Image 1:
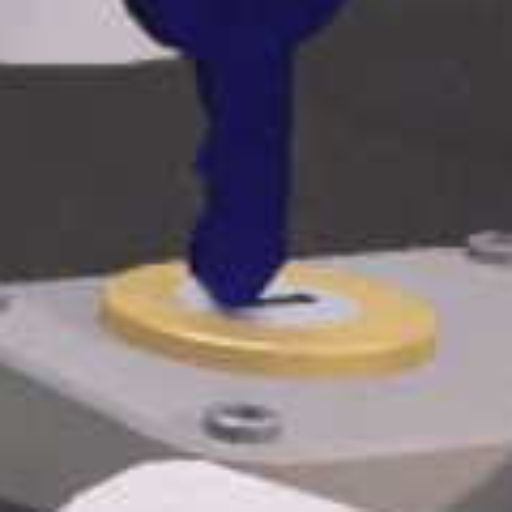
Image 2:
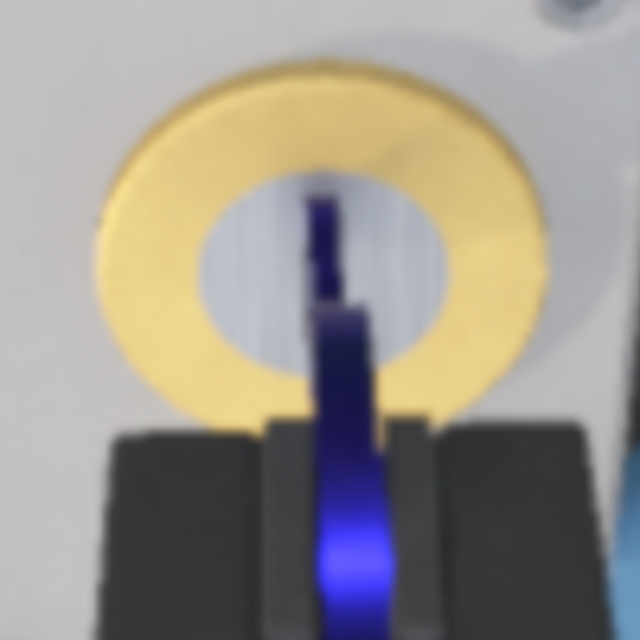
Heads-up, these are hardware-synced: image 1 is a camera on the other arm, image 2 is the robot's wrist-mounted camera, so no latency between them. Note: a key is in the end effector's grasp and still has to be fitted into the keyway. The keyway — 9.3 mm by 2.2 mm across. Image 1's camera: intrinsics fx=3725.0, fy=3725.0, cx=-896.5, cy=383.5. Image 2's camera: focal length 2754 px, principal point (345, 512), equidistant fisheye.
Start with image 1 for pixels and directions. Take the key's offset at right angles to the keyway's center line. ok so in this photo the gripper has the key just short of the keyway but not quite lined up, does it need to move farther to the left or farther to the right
farther to the right
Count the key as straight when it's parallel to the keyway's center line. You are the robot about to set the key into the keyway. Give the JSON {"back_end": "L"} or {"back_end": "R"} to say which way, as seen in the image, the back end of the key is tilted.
{"back_end": "L"}
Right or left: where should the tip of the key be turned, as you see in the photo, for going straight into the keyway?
left
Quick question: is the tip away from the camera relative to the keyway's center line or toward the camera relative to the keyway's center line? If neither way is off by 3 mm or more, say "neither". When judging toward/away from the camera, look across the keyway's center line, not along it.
neither
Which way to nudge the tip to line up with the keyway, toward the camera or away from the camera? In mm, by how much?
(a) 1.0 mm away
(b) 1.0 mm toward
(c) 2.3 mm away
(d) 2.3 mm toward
c
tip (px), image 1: (234, 302)
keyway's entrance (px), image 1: (267, 302)
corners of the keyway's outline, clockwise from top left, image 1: (212, 302), (306, 294), (323, 301), (228, 310)
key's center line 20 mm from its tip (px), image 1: (241, 66)
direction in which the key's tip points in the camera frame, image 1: [0.06, 0.95, 0.29]
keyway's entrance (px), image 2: (323, 277)
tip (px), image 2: (321, 230)
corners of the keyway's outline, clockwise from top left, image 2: (305, 210), (343, 211), (340, 341), (303, 340)
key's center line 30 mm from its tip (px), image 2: (346, 528)
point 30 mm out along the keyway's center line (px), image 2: (329, 613)
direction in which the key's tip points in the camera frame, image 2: [-0.05, -0.57, 0.82]
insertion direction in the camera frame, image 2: [-0.02, -0.63, 0.77]
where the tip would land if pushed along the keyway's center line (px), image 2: (321, 227)
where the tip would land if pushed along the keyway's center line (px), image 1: (234, 306)
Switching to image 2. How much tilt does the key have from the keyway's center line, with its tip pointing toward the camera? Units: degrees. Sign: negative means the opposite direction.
-4.2
